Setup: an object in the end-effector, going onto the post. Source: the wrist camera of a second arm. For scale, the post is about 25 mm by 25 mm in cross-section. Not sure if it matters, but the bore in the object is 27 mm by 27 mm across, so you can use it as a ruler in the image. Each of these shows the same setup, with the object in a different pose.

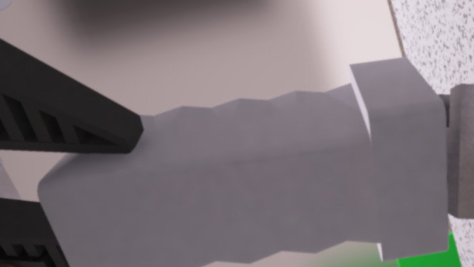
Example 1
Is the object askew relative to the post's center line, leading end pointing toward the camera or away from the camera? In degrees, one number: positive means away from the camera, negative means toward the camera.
0

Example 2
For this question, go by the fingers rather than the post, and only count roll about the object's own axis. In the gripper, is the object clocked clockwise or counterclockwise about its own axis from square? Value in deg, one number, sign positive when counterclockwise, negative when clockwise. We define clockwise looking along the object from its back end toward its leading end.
18

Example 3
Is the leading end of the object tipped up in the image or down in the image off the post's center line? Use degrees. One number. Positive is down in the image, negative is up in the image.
-10

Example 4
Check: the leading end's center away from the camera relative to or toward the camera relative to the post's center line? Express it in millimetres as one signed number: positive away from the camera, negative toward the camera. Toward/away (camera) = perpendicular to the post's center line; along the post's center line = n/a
0

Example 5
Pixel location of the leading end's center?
(425, 147)

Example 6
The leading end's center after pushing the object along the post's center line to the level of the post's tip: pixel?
(442, 148)

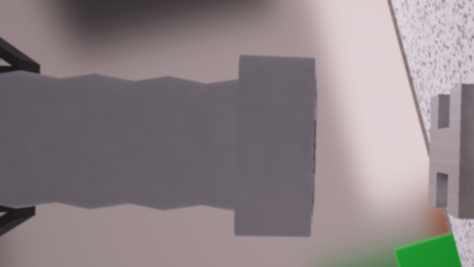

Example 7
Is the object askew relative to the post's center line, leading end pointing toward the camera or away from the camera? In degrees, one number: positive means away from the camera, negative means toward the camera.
0

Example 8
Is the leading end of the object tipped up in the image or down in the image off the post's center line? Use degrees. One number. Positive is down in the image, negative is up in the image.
0

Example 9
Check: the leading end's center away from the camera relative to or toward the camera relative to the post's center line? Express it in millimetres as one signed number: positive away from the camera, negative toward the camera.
0

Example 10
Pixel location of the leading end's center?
(314, 147)

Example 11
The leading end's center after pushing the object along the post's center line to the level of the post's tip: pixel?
(442, 150)

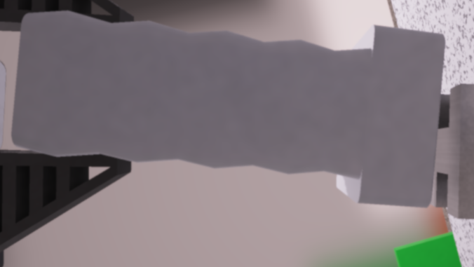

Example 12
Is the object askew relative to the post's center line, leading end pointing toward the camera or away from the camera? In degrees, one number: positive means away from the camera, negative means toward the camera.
6

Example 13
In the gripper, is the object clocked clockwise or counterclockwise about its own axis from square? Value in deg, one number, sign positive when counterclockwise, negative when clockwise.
1

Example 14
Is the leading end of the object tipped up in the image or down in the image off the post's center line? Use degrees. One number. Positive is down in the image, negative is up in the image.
4

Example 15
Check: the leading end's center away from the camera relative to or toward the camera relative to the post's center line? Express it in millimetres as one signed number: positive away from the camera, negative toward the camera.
1

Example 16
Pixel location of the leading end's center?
(413, 123)

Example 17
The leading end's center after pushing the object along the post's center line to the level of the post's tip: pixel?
(442, 124)

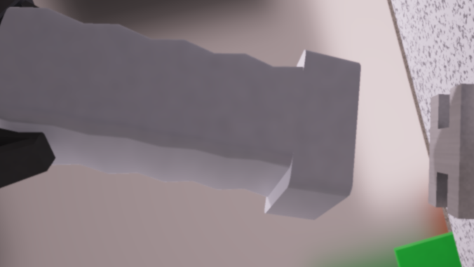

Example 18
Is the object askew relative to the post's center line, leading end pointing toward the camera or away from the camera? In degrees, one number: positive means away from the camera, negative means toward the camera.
13

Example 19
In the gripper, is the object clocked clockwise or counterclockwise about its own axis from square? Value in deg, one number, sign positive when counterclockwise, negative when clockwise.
-28

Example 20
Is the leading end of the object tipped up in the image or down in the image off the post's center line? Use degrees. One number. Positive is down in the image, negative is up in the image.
9

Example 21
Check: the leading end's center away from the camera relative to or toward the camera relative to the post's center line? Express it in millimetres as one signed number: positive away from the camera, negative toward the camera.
19

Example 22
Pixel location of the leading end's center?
(336, 146)

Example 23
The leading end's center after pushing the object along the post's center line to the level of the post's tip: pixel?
(424, 148)

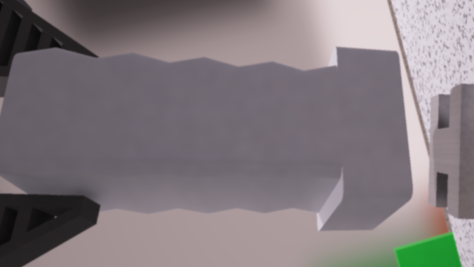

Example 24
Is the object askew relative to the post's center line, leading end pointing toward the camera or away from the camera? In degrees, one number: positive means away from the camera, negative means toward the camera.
9

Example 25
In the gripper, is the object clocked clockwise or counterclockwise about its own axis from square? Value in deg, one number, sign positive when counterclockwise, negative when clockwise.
0

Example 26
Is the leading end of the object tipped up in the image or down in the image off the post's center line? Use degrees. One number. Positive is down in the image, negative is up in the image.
0

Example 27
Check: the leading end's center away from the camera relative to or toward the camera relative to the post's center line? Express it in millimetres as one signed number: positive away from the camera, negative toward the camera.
7

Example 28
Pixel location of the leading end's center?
(384, 146)

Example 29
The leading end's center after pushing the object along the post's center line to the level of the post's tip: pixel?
(434, 148)

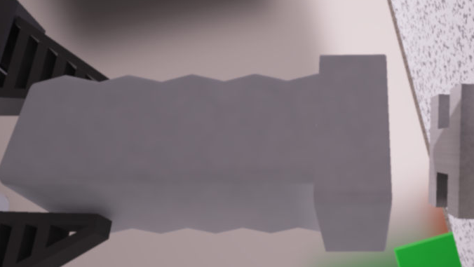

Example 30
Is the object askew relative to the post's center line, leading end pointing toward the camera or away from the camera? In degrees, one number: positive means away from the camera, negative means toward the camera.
-5

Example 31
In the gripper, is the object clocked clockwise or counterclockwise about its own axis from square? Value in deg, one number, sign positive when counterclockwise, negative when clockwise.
7

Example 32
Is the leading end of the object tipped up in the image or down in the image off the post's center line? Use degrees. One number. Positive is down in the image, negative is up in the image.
-2

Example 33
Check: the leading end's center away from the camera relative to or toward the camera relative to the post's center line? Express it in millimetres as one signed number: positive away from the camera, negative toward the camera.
1

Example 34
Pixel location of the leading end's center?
(385, 158)

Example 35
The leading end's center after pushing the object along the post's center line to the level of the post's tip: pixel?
(441, 159)

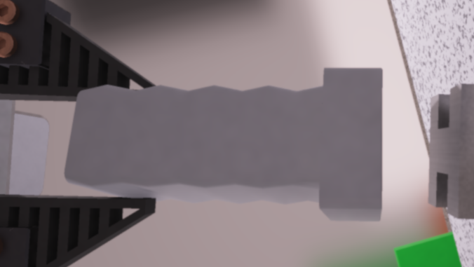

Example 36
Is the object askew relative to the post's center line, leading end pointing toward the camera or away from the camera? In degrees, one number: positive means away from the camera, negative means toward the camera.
-6

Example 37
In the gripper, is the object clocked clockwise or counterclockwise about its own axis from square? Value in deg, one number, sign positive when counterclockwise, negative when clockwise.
11

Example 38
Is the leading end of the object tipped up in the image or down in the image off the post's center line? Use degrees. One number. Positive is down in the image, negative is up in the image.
-1

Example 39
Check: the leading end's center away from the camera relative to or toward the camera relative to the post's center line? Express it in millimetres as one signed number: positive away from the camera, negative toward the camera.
18

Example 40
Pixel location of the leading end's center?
(381, 151)

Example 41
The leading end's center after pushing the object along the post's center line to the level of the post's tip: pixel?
(424, 152)

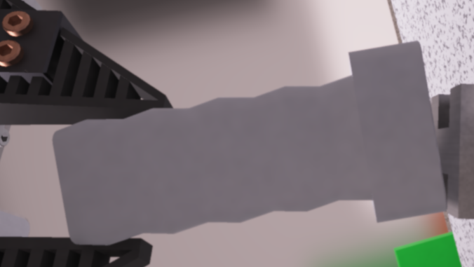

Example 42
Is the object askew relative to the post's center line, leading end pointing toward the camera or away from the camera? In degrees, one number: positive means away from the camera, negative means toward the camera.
-4

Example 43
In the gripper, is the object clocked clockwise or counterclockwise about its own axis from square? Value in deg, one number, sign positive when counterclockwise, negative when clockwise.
-25

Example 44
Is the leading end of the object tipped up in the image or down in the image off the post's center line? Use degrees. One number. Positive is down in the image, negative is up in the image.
-11

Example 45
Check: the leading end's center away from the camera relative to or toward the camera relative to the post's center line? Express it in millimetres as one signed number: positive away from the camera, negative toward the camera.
2

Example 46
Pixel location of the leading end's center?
(422, 127)

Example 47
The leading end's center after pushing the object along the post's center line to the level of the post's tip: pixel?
(441, 127)
